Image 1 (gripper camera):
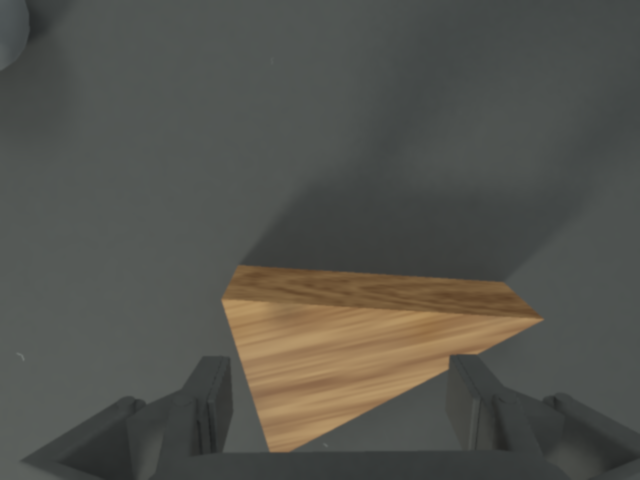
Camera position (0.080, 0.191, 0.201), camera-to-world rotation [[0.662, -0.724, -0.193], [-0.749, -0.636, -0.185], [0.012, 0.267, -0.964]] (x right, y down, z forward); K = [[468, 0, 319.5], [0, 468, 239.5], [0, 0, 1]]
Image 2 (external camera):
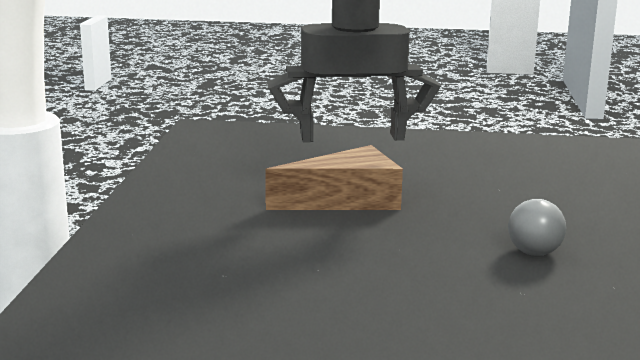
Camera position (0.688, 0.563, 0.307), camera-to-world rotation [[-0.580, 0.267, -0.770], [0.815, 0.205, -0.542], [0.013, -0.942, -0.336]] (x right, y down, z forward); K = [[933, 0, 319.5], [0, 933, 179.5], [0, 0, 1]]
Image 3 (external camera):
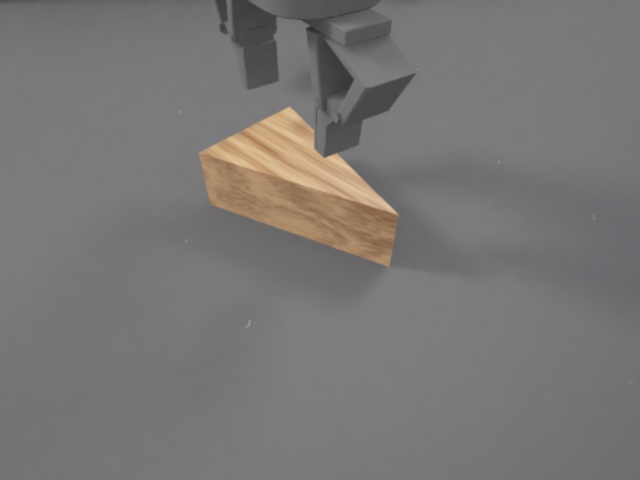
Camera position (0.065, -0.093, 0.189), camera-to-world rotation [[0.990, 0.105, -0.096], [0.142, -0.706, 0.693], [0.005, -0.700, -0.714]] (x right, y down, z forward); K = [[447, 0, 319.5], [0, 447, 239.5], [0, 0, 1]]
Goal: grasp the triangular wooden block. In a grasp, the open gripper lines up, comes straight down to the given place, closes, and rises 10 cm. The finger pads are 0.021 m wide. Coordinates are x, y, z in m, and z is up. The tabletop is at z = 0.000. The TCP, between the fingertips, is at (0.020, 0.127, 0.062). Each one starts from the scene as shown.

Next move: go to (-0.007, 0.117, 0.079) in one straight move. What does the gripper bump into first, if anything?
Nothing

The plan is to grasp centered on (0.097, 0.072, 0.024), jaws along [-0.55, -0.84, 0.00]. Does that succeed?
No

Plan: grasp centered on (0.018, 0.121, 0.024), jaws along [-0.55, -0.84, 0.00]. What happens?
It's held firmly, and lifts cleanly.

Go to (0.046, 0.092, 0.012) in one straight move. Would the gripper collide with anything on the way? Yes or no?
Yes

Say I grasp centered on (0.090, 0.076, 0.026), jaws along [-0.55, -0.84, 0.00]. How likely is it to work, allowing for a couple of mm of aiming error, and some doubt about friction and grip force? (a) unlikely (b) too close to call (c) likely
b

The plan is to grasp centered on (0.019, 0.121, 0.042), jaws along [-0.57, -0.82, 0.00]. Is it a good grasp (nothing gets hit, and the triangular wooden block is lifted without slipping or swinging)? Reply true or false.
false
